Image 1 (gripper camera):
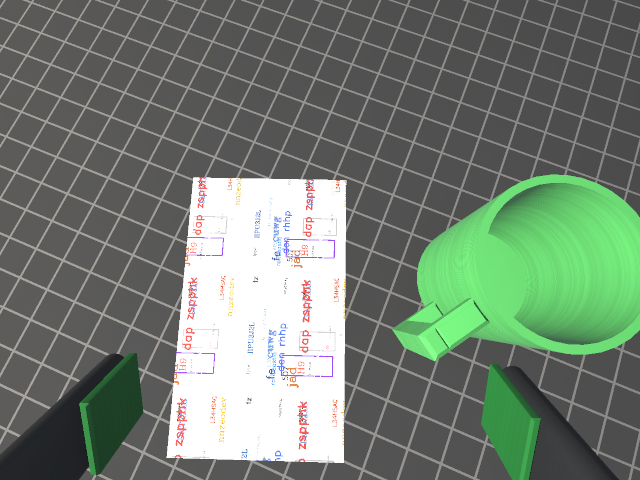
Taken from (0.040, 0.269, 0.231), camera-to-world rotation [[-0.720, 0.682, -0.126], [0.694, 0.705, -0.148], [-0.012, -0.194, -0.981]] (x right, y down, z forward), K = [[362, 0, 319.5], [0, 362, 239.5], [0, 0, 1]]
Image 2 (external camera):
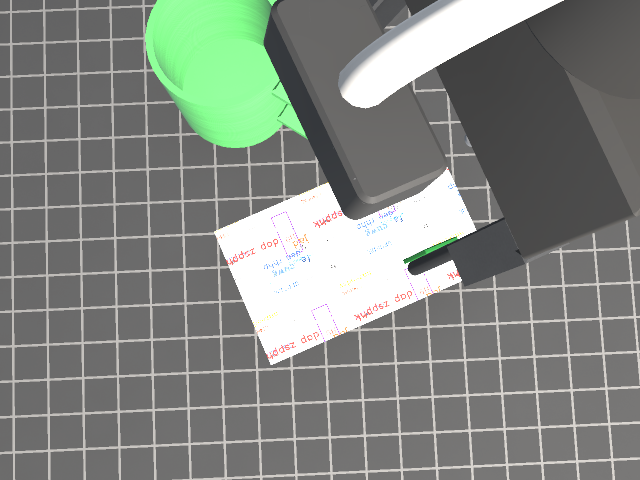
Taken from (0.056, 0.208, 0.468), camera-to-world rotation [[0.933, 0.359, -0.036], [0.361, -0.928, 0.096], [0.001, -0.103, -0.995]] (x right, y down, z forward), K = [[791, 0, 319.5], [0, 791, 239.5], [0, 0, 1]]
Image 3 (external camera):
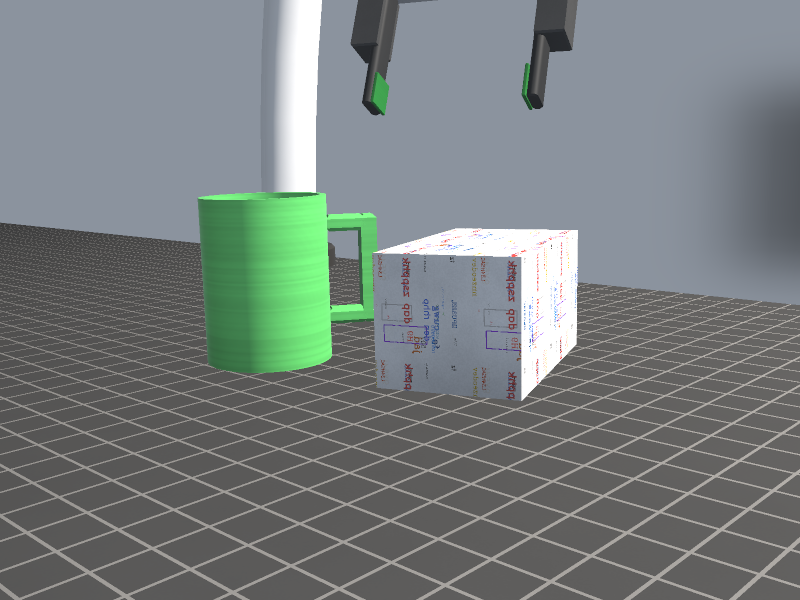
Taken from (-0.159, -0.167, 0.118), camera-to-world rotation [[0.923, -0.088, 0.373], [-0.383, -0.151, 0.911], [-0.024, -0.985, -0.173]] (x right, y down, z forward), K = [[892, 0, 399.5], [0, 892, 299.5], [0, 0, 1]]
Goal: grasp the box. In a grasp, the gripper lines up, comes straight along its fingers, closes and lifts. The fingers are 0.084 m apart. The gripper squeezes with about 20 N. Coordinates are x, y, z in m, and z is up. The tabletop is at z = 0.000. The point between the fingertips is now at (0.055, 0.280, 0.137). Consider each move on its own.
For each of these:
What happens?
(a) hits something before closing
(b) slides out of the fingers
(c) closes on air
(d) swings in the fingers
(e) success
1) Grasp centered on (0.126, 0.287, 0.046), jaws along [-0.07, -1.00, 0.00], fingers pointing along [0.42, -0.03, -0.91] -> a
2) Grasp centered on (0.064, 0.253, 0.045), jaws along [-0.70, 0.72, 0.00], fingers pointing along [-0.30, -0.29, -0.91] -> e
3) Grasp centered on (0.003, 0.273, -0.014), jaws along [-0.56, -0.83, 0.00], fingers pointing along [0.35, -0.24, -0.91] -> a
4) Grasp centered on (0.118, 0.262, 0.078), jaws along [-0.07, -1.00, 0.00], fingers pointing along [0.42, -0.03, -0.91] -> c
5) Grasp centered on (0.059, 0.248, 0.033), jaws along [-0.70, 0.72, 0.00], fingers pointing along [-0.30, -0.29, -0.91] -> e
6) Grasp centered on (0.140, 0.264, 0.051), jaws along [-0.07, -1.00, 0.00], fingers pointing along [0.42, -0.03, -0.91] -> b
